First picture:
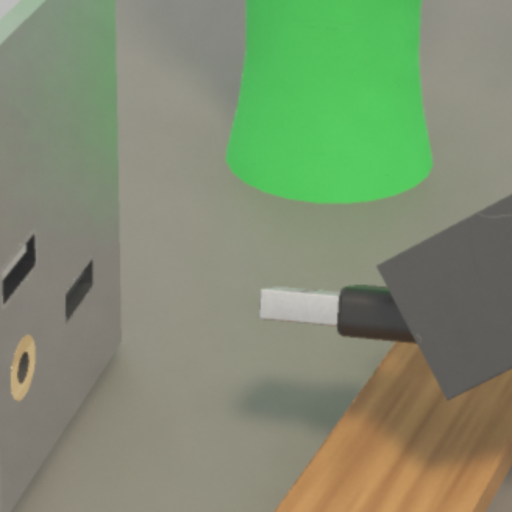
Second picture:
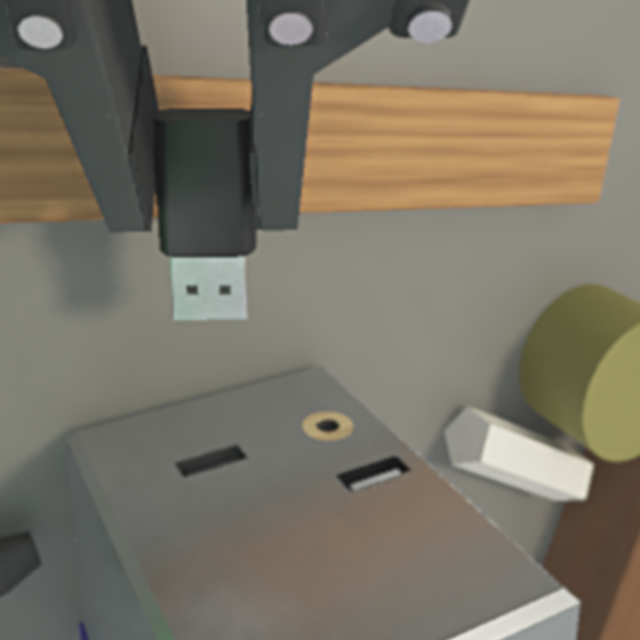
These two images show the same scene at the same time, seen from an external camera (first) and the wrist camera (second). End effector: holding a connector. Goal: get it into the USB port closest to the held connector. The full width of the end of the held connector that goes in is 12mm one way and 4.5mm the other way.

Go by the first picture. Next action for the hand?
Swing the connector's back end 3° down in the image, pivoting on its leading end. Roll it 27° counterclockwise, as seen from its back end. Move the connector 3 mm down in the image and 1 mm away from the camera. Then push it straight in.
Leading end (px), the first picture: [268, 302]
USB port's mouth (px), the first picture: [79, 290]
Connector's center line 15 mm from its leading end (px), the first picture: [367, 311]
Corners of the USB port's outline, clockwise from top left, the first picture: [92, 258], [92, 285], [65, 322], [64, 295]
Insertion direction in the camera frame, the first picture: [-0.95, -0.12, 0.30]
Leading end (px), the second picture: [211, 313]
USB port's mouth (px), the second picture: [211, 460]
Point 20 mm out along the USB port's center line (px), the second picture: [207, 361]
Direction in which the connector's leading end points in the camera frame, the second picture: [0.00, 0.94, 0.35]
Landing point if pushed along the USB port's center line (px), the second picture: [217, 469]
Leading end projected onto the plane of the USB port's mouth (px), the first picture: [78, 273]
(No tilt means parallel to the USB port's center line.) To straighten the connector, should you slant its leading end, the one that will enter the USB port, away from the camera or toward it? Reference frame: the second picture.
toward
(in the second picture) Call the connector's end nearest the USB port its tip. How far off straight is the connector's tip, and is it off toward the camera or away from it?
3°, away from the camera
